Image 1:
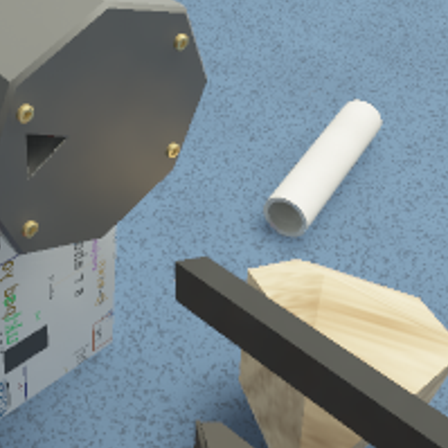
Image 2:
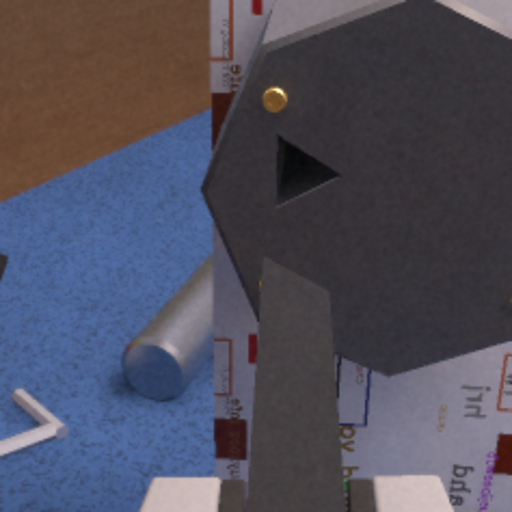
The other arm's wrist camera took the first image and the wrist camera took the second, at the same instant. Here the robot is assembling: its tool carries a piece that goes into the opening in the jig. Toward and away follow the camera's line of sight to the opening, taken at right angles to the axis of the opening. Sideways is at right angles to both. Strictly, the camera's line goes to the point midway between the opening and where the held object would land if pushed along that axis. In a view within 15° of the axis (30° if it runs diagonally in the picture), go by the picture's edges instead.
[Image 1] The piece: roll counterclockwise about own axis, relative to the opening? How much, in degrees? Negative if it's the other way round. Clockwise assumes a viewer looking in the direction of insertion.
2.2
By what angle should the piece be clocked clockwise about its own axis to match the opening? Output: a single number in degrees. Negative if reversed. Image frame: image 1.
2.2
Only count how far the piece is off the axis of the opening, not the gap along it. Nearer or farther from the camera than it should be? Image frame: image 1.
farther
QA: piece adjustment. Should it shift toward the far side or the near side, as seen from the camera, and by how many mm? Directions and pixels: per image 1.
Near side, 0.7 mm
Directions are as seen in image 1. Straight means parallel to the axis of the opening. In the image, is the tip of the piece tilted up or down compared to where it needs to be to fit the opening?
down
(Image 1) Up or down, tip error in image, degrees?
Down 4.9°
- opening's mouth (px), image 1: (41, 150)
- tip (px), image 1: (183, 271)
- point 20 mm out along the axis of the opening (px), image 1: (94, 196)
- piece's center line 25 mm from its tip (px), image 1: (285, 342)
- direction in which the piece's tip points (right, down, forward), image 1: [-0.68, -0.34, 0.66]
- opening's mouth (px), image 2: (297, 173)
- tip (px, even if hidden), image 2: (285, 289)
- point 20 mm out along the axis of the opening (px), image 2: (291, 215)
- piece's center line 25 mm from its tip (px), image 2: (284, 362)
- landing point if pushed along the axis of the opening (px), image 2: (301, 176)
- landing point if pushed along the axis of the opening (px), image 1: (43, 151)
